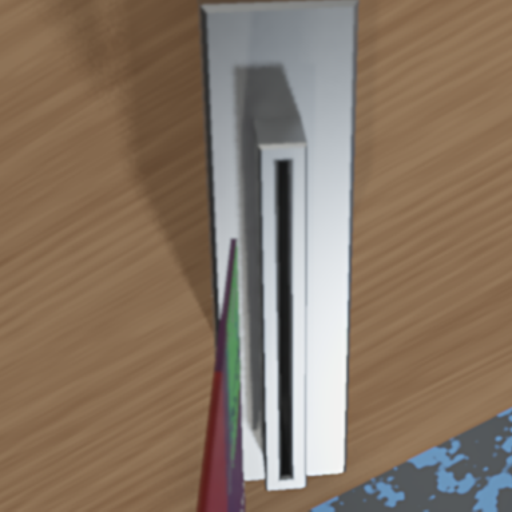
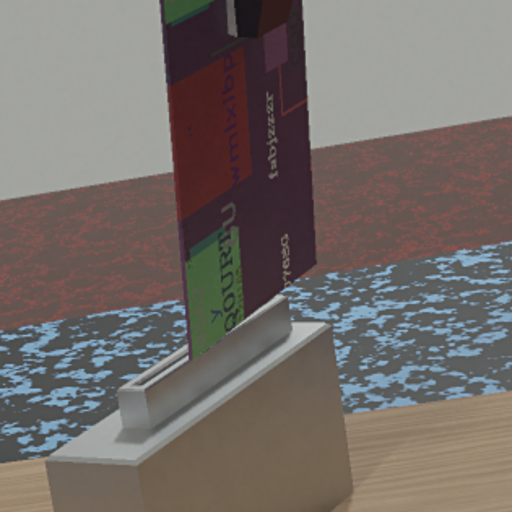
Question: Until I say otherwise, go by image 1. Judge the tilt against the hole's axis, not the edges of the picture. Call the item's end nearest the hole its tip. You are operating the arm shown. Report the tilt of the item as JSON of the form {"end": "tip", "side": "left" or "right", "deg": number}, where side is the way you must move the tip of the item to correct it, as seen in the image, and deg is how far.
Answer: {"end": "tip", "side": "left", "deg": 6}

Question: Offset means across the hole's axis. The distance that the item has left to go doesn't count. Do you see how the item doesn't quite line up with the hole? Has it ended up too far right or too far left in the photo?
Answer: It's ended up too far left.

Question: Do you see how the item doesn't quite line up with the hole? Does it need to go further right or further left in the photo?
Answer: It needs to go further right.

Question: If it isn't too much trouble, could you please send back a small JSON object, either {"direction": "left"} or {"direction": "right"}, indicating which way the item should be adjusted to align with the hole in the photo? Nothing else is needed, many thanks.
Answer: {"direction": "right"}

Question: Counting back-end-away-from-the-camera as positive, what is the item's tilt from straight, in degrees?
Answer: -4 degrees

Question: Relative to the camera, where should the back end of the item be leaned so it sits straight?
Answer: Away from the camera

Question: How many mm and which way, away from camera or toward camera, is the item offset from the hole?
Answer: 8.8 mm away from the camera.

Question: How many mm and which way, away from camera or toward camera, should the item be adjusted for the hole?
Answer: 8.8 mm toward the camera.
